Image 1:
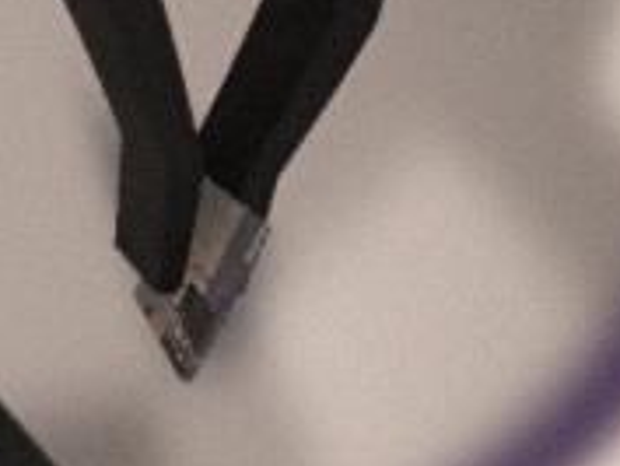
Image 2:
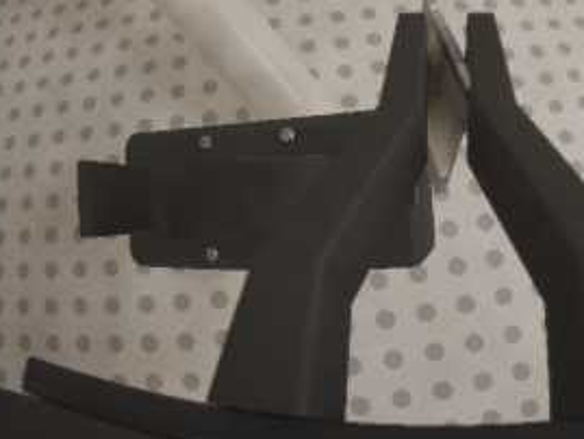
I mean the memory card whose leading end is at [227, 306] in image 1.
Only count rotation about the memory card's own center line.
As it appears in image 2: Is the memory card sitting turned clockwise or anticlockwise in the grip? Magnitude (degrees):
18 degrees anticlockwise
